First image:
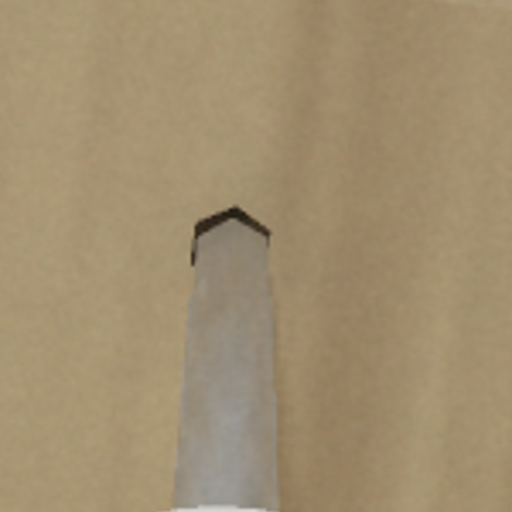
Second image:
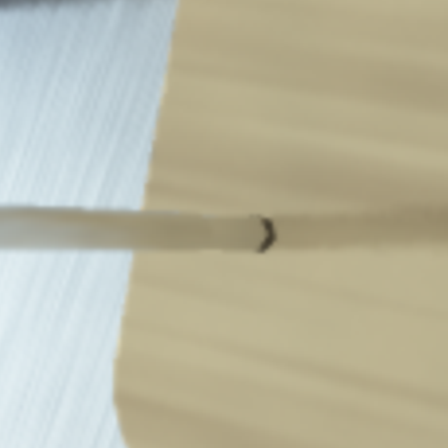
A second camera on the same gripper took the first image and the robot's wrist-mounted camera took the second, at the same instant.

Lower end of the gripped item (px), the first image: (232, 256)
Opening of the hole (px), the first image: (230, 247)
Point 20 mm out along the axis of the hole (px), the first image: (234, 393)
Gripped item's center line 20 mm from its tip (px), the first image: (228, 375)
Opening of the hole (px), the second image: (257, 234)
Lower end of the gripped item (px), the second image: (251, 233)
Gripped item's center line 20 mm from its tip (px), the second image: (129, 230)
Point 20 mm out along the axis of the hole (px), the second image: (149, 228)
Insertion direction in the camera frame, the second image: [0.57, 0.06, 0.82]
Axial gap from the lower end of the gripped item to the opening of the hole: 1 mm
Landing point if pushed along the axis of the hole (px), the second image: (257, 233)
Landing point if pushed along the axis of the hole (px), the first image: (231, 248)

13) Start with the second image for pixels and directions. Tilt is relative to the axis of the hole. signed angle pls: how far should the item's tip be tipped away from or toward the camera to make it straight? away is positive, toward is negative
+3°

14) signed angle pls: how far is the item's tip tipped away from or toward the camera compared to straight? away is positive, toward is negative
-3°

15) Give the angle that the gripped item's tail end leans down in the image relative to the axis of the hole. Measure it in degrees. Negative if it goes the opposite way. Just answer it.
1

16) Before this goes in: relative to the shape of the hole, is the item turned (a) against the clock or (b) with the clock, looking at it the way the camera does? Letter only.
a

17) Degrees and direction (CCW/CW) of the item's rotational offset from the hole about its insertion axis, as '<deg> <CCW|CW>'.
7 CCW

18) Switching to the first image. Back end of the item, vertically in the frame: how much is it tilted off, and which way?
3°, up
